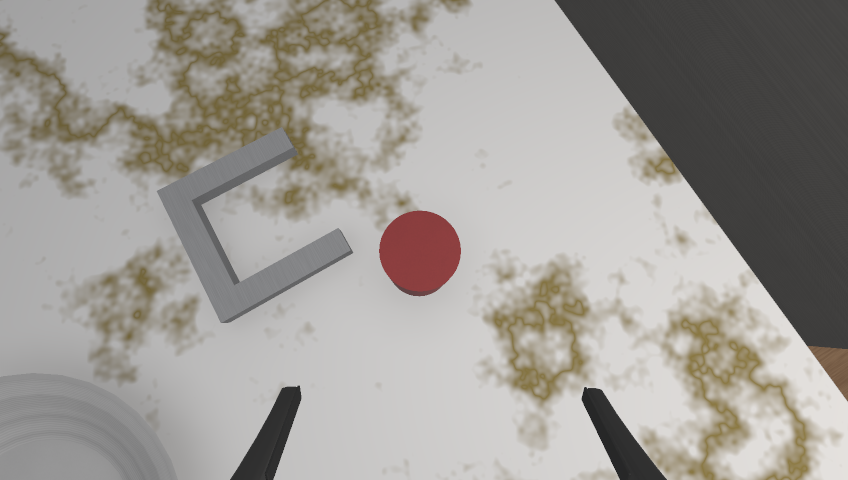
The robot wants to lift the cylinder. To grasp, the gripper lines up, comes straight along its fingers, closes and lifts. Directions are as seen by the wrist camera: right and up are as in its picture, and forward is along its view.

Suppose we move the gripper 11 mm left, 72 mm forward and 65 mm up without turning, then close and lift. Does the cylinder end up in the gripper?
No.

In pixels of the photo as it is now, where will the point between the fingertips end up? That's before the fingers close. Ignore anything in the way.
(415, 218)

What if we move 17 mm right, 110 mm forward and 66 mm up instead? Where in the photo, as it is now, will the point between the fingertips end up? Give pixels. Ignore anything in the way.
(461, 219)

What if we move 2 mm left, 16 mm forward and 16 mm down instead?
(436, 418)

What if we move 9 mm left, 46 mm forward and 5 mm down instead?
(418, 364)

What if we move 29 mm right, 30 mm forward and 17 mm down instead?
(506, 403)
